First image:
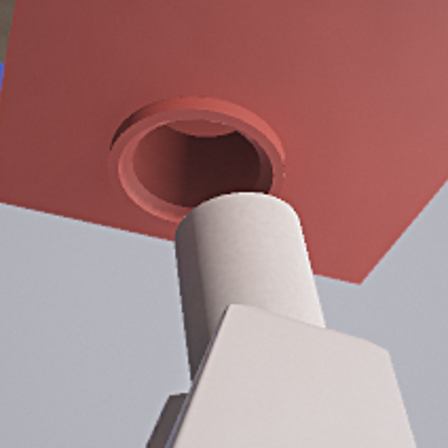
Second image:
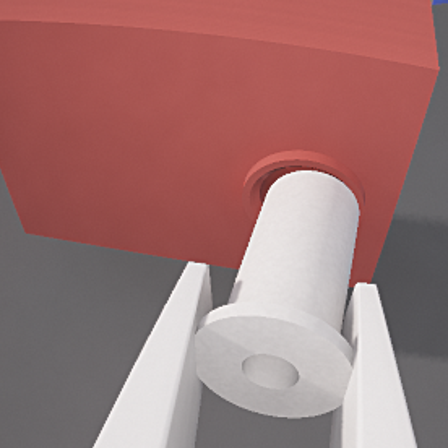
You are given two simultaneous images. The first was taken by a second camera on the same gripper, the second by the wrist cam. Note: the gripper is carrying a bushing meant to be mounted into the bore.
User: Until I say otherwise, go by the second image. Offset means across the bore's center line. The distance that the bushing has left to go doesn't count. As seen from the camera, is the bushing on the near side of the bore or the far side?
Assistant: near
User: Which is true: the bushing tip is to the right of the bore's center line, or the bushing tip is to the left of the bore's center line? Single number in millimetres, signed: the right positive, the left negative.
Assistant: 1.6
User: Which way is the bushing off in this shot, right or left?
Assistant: It's off to the right.
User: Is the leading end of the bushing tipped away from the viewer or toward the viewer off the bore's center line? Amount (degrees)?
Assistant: 9° away
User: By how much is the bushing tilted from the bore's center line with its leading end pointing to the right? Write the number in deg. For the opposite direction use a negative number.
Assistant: 4
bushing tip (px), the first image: (237, 236)
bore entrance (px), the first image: (195, 175)
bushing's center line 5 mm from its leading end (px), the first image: (243, 270)
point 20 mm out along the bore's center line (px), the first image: (183, 320)
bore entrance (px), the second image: (302, 205)
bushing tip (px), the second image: (311, 210)
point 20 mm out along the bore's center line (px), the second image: (286, 304)
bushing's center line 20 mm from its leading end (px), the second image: (287, 305)
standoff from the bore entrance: 6.2 mm
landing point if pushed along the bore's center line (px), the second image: (316, 182)
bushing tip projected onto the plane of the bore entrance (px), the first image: (239, 195)
